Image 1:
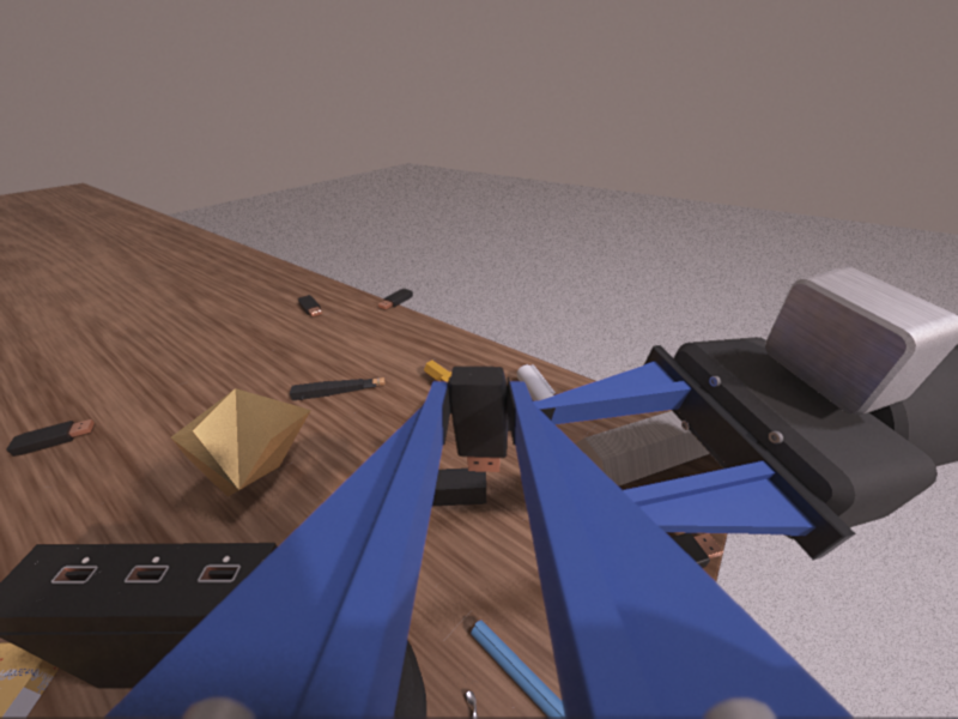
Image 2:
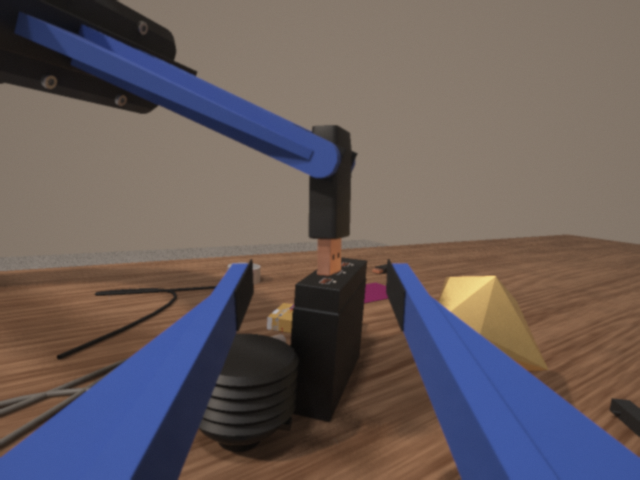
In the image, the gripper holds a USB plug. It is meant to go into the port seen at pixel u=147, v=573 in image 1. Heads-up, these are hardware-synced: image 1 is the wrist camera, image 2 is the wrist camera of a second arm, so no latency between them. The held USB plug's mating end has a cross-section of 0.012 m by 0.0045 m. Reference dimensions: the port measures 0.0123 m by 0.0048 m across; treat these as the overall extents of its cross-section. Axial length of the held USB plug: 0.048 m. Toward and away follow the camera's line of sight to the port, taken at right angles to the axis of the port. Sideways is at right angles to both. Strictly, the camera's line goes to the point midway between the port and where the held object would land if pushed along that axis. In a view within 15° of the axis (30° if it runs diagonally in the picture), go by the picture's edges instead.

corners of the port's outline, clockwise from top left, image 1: [135, 567], [167, 567], [158, 580], [126, 580]
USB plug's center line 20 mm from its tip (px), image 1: [481, 433]
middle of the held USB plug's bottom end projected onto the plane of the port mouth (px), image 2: [323, 353]
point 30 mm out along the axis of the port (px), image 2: [340, 227]
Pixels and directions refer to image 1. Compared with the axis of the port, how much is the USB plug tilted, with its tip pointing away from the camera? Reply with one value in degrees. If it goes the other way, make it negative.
1.6
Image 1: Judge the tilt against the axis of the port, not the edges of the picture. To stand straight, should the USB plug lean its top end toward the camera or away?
away
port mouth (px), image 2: [336, 271]
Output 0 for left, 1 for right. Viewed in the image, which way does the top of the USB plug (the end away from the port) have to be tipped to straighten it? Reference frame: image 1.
1
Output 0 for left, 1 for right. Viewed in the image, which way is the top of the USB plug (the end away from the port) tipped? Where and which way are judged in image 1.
0
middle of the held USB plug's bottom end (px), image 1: [484, 466]
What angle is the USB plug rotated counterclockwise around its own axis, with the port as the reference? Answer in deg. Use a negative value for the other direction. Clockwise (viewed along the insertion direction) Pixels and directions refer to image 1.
-5.2
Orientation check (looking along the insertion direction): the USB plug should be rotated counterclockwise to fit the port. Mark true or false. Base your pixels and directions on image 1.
True
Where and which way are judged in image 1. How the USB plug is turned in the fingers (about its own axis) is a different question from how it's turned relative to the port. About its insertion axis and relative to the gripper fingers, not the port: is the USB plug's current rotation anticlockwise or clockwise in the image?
clockwise
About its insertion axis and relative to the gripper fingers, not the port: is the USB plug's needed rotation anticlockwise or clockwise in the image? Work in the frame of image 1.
anticlockwise
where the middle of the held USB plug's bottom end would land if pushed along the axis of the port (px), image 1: [484, 510]
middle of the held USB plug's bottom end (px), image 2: [329, 272]
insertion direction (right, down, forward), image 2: [-0.07, 0.99, 0.15]
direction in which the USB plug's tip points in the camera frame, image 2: [-0.02, 1.00, 0.09]
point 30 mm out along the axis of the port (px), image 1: [100, 530]
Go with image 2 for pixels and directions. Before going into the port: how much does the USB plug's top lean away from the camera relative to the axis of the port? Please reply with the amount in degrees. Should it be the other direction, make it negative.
3.3
